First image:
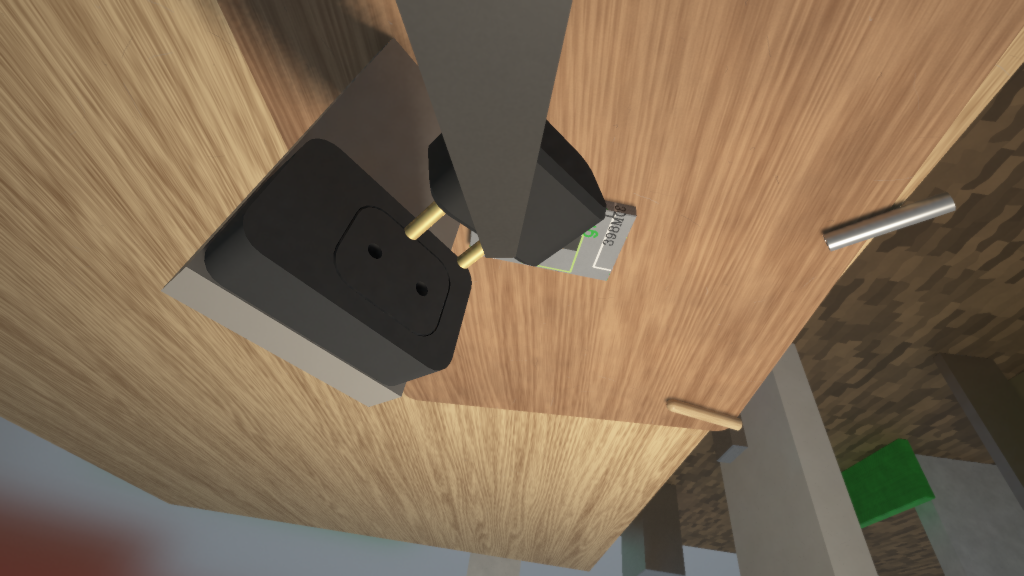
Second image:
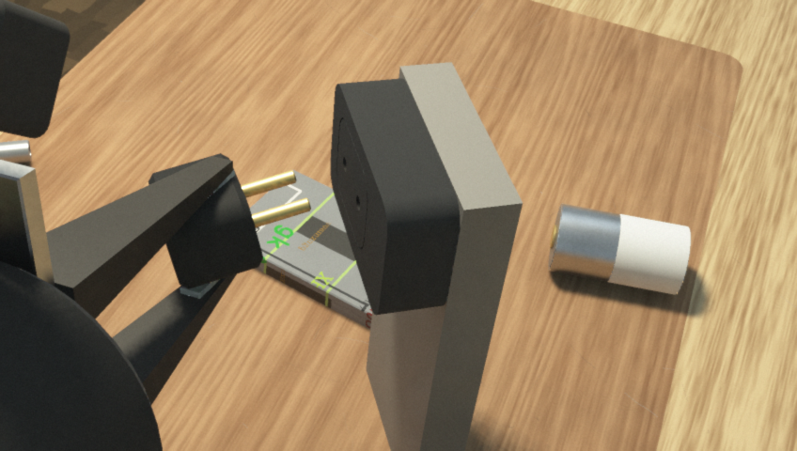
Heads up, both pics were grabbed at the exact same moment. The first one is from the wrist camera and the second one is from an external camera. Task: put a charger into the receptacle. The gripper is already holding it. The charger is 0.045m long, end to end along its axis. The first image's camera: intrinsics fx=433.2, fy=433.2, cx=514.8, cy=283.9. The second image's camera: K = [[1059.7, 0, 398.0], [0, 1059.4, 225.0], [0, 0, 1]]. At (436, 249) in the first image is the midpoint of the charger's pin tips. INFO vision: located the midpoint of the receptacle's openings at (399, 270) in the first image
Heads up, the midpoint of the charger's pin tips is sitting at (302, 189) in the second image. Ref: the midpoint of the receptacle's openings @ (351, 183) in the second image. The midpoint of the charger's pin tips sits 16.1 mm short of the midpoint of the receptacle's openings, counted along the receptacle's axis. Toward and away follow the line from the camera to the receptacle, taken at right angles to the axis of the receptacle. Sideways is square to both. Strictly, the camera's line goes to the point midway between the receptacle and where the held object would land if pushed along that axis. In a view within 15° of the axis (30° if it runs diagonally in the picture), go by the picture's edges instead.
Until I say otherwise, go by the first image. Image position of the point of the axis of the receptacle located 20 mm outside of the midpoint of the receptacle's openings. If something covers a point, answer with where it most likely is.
(444, 245)

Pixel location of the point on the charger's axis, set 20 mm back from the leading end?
(485, 208)

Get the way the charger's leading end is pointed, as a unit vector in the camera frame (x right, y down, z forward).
[-0.74, 0.51, 0.45]

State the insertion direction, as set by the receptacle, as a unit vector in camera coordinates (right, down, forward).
[-0.78, 0.34, 0.53]

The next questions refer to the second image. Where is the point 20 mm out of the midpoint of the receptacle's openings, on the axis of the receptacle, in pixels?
(290, 189)

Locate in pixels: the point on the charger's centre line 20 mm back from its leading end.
(241, 208)

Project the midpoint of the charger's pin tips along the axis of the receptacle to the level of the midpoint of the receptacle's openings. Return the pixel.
(351, 184)

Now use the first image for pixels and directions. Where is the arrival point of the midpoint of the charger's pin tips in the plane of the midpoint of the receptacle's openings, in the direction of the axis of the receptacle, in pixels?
(400, 269)

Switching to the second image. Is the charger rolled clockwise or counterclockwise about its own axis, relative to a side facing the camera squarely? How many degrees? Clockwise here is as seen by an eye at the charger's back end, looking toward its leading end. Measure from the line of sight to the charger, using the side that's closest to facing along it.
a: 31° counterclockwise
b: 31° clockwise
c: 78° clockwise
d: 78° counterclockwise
b

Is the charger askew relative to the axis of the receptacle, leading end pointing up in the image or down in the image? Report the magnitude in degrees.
Up, 11°

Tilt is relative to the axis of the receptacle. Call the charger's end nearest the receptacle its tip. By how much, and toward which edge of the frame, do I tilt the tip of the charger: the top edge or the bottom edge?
11° toward the bottom edge

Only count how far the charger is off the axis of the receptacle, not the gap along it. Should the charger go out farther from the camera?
No

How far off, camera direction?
1 mm too far from the camera.

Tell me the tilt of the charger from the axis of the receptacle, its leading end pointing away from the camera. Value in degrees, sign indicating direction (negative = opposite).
-3

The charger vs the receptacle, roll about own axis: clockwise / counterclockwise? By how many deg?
Counterclockwise, 13°

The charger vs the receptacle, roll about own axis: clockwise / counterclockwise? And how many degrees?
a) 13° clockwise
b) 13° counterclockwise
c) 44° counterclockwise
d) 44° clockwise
b
